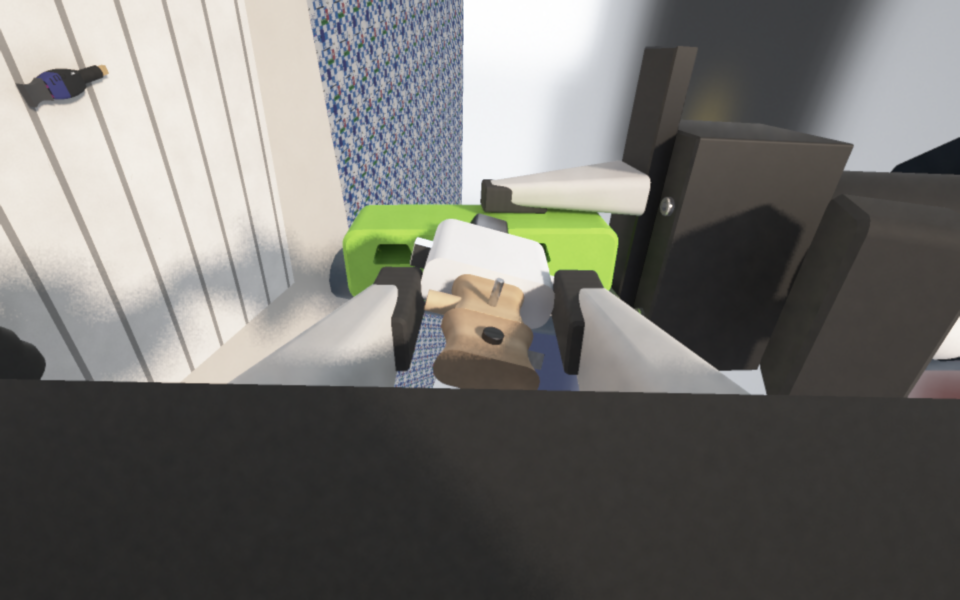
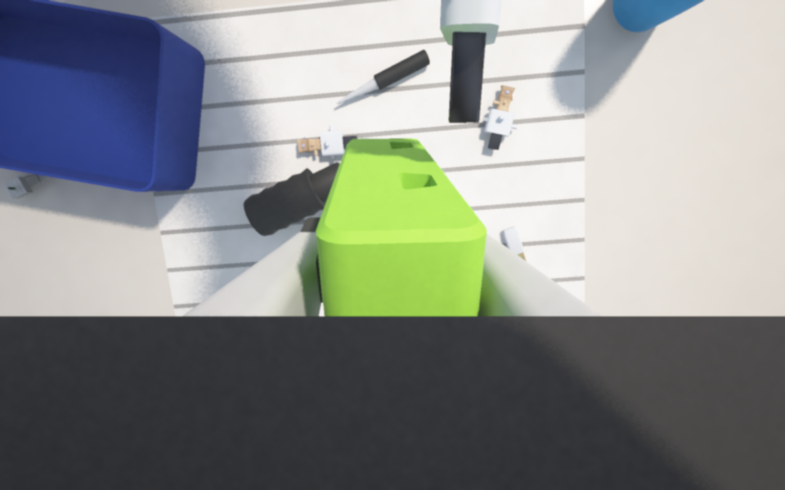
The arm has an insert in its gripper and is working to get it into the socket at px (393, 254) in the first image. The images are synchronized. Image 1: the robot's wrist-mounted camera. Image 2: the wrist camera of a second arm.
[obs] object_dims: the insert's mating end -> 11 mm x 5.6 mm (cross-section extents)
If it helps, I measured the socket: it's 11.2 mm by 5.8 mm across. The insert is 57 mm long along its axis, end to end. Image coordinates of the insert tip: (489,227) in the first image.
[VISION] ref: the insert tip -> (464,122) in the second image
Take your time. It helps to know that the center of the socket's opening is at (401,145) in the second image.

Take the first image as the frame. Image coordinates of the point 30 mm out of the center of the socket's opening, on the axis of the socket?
(375,311)

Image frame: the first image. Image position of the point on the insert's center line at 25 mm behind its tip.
(488,271)

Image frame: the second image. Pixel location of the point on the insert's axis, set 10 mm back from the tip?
(468,64)

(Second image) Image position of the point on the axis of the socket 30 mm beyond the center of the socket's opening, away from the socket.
(402,9)

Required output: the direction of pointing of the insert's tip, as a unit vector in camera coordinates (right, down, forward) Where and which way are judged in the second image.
[0.00, 0.94, 0.35]

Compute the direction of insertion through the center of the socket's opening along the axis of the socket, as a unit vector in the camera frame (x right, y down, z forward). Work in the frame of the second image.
[0.00, 0.91, 0.41]

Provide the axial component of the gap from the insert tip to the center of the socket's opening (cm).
0.8

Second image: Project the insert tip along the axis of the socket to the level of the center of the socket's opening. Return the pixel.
(461,164)

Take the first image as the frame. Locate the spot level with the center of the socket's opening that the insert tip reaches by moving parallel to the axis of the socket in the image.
(487,216)

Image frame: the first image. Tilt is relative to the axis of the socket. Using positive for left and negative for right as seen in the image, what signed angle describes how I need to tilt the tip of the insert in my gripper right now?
4°

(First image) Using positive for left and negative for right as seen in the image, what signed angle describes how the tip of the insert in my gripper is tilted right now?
-4°

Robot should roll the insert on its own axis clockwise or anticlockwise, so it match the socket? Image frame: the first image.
anticlockwise

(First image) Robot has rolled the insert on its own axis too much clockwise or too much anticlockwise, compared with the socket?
clockwise

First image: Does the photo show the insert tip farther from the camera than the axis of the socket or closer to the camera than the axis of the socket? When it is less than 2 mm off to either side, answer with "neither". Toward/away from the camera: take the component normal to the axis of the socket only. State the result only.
Closer

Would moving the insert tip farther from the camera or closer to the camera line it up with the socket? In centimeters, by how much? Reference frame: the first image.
1.3 cm farther
